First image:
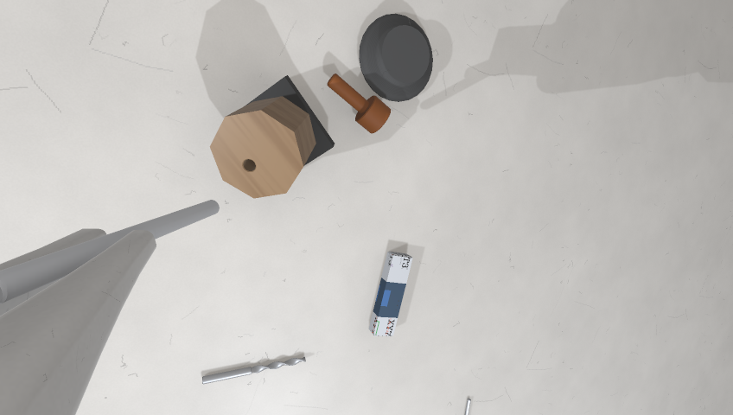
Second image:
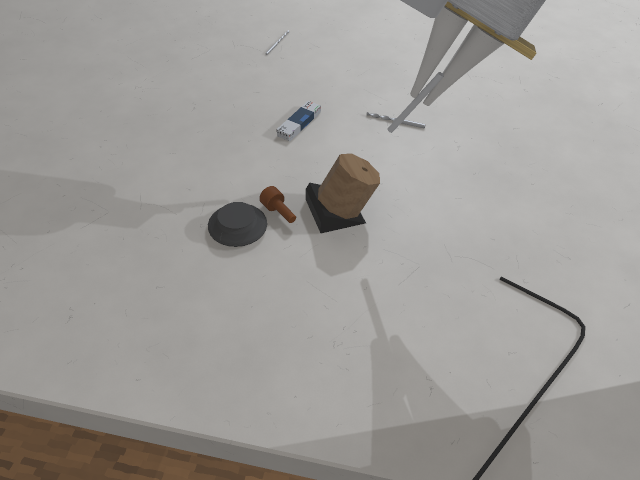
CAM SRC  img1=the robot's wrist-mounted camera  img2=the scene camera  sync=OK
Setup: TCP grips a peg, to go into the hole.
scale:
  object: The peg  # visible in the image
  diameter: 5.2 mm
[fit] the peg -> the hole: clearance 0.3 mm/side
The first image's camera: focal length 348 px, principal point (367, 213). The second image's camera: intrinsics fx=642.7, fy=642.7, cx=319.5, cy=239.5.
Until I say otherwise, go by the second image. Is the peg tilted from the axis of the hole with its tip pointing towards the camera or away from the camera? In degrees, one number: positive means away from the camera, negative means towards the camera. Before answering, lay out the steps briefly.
If it were straight, the peg would be seen about 68° from end-on
It's seen about 56° from end-on
Its rear end leans 68 - 56 = 12° towards the camera, so its tip points away from the camera
Answer: 12
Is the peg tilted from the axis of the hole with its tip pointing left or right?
left
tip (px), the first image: (212, 206)
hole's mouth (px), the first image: (249, 165)
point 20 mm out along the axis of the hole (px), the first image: (233, 182)
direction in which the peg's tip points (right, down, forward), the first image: [0.12, -0.23, 0.97]
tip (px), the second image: (389, 130)
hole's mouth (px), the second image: (364, 169)
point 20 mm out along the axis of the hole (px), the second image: (377, 150)
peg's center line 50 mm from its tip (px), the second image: (427, 89)
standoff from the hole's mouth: 40.2 mm
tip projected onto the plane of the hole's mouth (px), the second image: (365, 168)
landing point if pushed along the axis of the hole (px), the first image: (249, 168)
